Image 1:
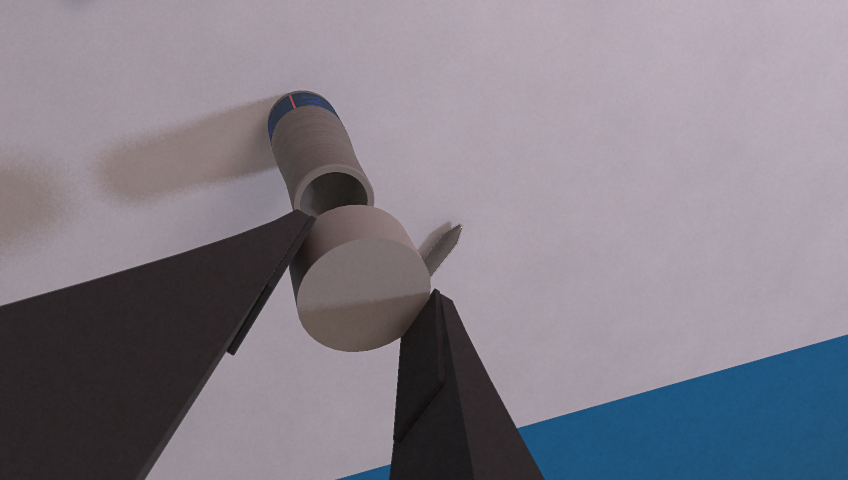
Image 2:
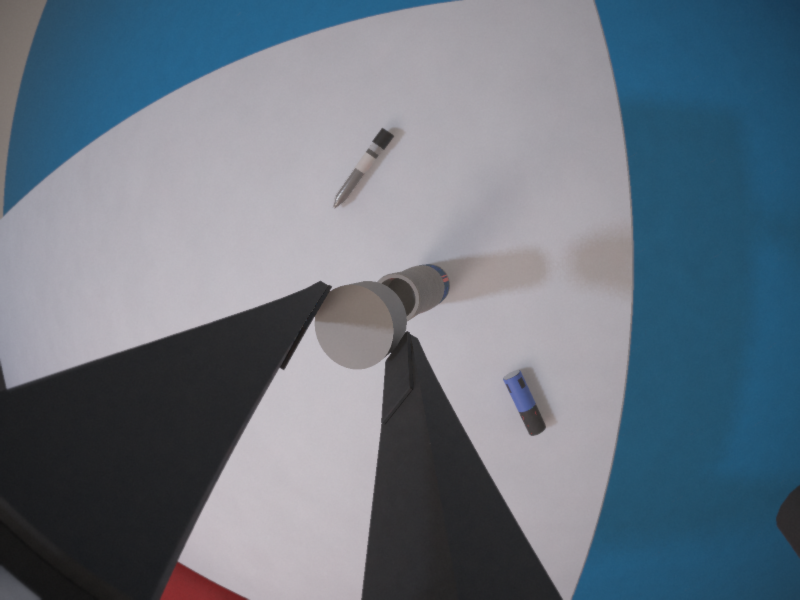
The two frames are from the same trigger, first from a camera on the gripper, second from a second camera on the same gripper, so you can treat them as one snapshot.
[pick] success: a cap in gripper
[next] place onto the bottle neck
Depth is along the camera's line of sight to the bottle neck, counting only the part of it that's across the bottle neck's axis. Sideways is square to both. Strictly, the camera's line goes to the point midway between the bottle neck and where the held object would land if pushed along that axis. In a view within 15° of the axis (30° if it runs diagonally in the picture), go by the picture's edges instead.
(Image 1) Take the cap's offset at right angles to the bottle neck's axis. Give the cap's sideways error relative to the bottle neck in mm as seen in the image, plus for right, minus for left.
-1.3 mm
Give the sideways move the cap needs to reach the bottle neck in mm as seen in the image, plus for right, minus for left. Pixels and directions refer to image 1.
+1.3 mm
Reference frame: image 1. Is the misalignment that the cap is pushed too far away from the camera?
No
